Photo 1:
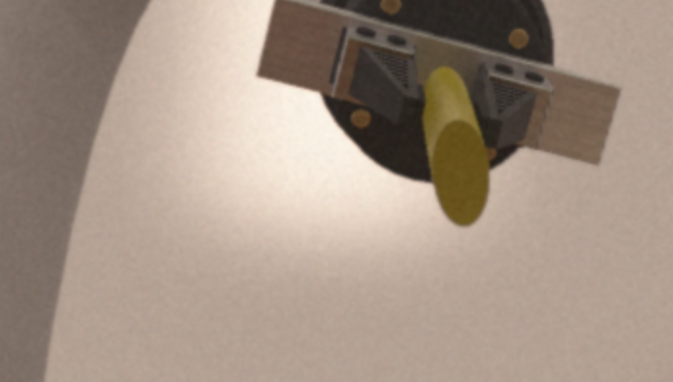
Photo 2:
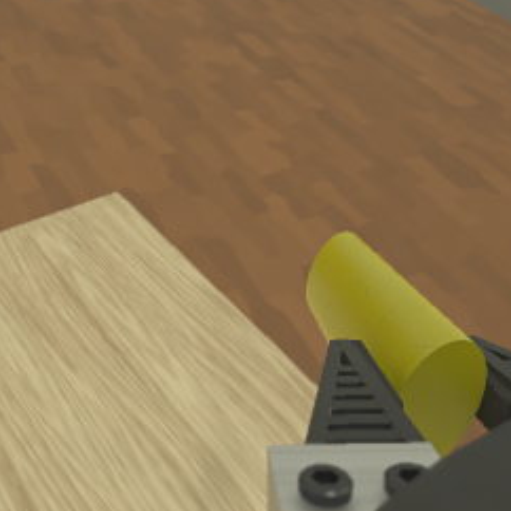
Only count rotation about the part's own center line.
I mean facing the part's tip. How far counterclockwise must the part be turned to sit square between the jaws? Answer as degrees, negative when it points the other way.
-19.4
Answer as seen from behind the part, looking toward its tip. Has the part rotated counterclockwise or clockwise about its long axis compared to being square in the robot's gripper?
Clockwise
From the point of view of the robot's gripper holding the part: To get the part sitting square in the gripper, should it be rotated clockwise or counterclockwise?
Counterclockwise
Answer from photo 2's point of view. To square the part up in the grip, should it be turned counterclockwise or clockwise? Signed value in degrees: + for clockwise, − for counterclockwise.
-19.4
